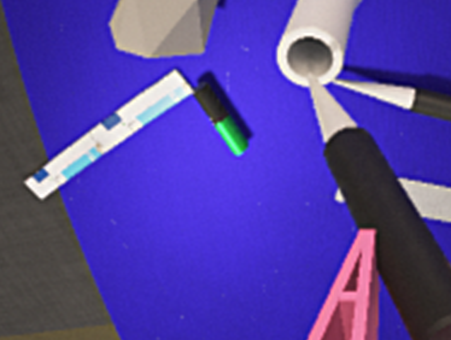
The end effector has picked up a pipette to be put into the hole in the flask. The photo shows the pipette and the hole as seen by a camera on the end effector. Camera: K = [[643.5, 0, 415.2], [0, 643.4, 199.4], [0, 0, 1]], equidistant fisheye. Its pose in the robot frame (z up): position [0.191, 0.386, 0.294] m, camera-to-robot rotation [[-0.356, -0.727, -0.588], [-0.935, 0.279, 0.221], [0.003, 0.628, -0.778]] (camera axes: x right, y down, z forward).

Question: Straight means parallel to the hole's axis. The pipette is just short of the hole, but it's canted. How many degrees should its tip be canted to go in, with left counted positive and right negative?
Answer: -19°

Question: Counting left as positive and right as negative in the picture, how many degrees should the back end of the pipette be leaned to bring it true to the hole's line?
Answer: 19°

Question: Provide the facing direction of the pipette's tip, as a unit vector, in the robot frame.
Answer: [0.12, 0.34, -0.93]

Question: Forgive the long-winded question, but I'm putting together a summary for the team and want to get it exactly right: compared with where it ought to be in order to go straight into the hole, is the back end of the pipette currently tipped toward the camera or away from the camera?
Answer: Toward

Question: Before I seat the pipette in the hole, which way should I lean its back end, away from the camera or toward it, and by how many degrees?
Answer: Away from the camera, by 8 degrees.

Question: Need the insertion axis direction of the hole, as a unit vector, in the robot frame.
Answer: [0.00, 0.00, -1.00]

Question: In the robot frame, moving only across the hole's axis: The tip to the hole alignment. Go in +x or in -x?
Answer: +x

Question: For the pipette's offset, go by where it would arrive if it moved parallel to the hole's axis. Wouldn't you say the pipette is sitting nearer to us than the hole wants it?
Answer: No

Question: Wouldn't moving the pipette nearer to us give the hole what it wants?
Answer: Yes

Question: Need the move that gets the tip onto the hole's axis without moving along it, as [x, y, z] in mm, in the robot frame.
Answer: [4.4, -1.5, 0.0]

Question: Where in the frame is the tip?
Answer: (310, 76)

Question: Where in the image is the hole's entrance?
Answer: (309, 58)

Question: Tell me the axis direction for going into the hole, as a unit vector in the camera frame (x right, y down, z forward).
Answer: [0.00, -0.63, 0.78]

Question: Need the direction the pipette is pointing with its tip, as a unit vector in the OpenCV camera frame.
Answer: [-0.36, -0.58, 0.73]

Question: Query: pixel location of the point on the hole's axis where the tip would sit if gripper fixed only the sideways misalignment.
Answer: (308, 62)

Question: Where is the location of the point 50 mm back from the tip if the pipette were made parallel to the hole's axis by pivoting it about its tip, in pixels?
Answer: (282, 175)

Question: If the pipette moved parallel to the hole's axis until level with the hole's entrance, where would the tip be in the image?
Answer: (311, 71)
